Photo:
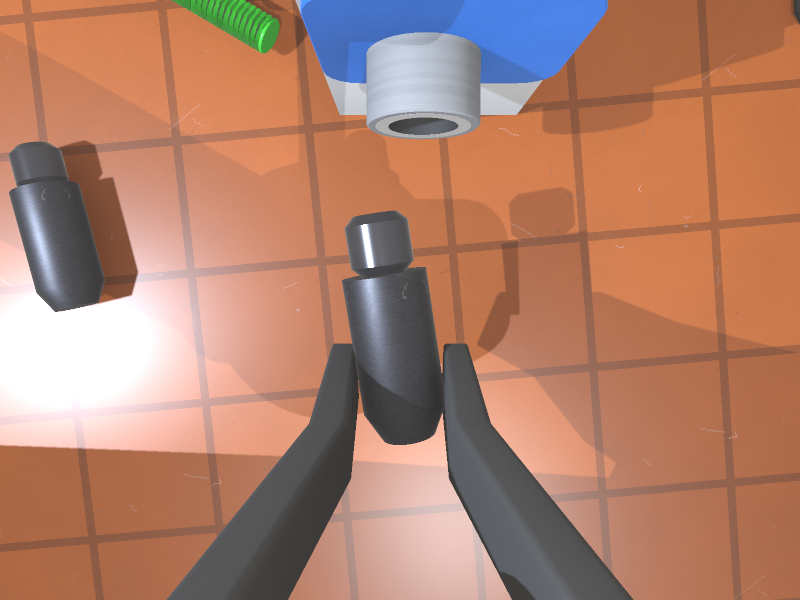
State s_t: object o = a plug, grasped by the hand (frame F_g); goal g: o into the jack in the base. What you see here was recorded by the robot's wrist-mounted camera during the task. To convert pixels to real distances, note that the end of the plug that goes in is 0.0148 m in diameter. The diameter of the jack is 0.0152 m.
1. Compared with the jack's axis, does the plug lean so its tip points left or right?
left
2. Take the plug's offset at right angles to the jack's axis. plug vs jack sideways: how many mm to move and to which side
10.9 mm, right
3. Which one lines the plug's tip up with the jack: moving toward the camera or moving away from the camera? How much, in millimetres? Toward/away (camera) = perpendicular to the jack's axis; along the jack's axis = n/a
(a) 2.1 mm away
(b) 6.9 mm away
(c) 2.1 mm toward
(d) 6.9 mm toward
d
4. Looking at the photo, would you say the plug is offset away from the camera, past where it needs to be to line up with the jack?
Yes
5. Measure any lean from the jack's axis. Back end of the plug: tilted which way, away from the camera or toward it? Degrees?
Away from the camera, 4°
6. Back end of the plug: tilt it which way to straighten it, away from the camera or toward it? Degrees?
Toward the camera, 4°
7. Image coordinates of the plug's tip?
(374, 213)
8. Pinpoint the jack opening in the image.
(423, 126)
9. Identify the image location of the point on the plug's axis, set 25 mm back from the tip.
(391, 319)
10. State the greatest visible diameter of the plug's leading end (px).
45 px
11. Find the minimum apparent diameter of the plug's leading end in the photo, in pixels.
2 px
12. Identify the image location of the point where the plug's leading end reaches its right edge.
(396, 210)
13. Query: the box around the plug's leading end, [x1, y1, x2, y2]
[352, 210, 396, 217]
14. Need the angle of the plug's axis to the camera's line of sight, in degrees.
88°
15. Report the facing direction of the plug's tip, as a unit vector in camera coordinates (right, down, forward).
[-0.15, -0.98, -0.11]
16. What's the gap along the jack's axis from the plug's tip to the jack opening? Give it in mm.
18.1 mm
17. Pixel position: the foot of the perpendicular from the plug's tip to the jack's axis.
(423, 210)
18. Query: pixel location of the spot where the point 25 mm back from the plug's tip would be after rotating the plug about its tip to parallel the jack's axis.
(374, 321)
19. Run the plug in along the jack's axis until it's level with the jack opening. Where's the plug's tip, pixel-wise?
(374, 134)
